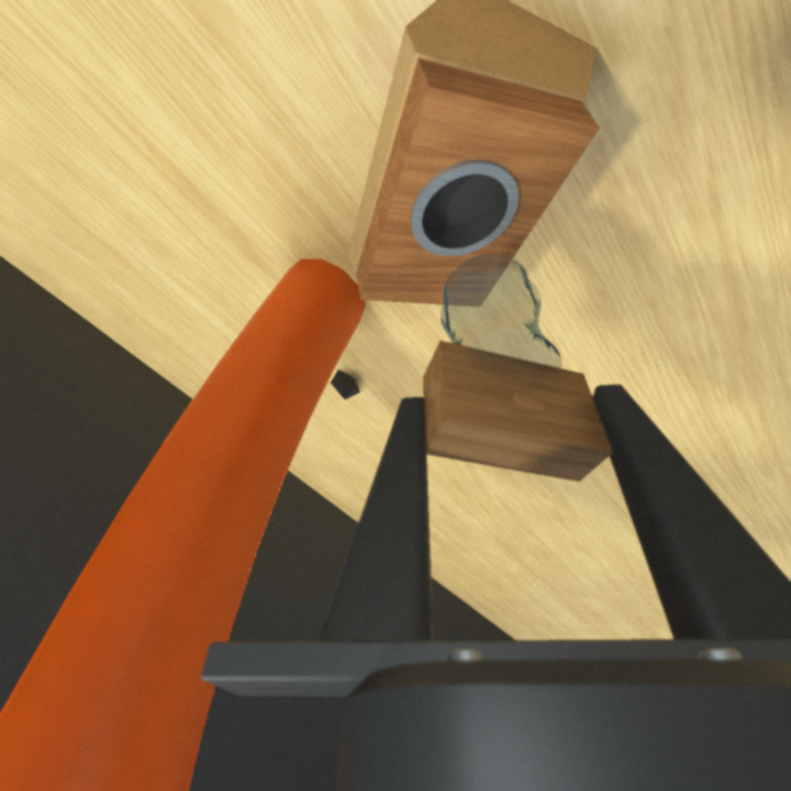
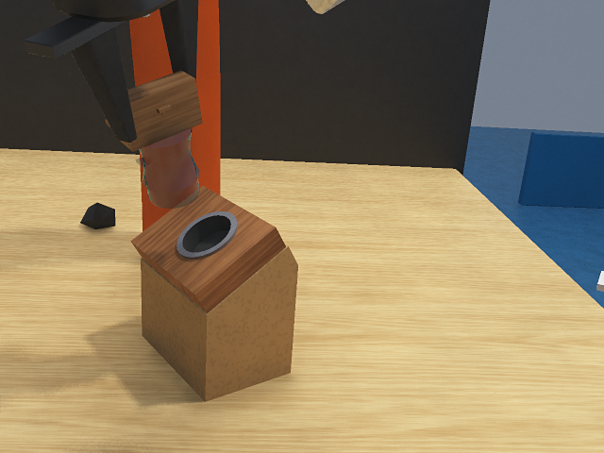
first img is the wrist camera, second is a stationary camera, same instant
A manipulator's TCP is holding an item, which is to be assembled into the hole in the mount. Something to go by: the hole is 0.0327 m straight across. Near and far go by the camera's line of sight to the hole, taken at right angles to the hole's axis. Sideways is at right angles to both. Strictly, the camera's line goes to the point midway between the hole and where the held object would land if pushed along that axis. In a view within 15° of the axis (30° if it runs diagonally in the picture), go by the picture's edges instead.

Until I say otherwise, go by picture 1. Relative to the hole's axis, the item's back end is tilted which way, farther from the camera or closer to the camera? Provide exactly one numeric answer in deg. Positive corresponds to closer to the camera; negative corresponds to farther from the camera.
17

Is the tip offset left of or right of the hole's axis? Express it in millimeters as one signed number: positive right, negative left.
-2.3

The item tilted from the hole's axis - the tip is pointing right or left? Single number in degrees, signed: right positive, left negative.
5

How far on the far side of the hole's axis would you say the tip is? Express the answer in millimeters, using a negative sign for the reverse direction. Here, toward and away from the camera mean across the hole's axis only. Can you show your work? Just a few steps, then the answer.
Picture 1: tip at (485, 290), hole at (464, 214)
Picture 2: tip at (174, 194), hole at (206, 233)
Let g be the gap along the axis, d the offset away from picture 1's camera, and s the offset to the right in picture 1
s ≈ -2.3 mm
In picture 1 it looks 26.2 mm out along the axis: 0.68 g + 0.73 d + 0.01 s = 26.2
In picture 2 it looks -4.0 mm across the axis (right is positive): -0.81 d - 0.58 s = -4.0
Solving: g = 31.5 mm, d = 6.6 mm
So: 6.6
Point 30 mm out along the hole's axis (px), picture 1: (486, 274)
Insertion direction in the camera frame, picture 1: [-0.18, -0.87, 0.47]
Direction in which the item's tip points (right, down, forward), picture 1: [0.02, -0.74, 0.67]
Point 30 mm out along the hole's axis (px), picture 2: (184, 196)
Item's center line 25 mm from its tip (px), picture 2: (167, 158)
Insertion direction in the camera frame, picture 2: [0.35, 0.72, 0.60]
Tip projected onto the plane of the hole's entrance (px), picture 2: (198, 232)
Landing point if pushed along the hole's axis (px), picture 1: (463, 229)

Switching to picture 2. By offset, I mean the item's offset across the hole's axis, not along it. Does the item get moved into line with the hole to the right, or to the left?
right

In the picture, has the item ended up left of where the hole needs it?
Yes
